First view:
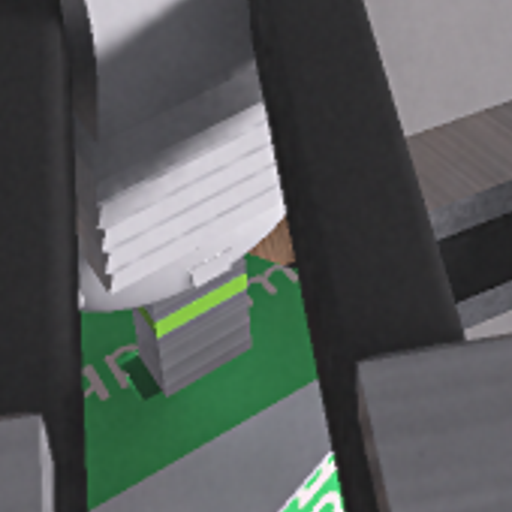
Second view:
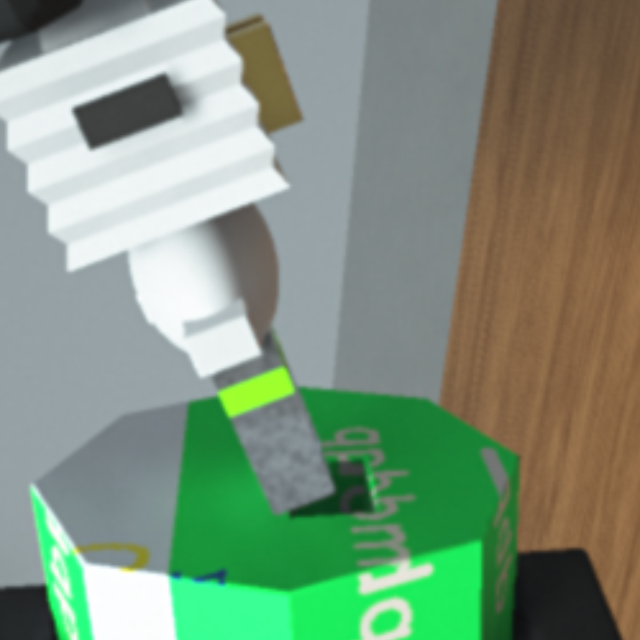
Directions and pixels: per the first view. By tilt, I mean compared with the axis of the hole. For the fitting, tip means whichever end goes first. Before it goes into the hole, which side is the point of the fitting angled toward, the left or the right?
It's angled toward the left.
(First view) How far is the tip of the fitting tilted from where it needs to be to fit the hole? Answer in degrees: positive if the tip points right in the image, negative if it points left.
-7°
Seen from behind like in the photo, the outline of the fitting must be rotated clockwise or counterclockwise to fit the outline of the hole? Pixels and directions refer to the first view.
clockwise
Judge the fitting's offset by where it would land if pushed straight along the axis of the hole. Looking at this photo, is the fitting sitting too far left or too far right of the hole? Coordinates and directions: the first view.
It's sitting too far right.
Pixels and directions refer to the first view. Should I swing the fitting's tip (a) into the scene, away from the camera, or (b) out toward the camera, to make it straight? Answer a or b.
b
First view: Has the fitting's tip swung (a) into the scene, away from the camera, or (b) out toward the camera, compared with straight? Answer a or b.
a
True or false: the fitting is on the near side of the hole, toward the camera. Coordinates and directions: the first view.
True
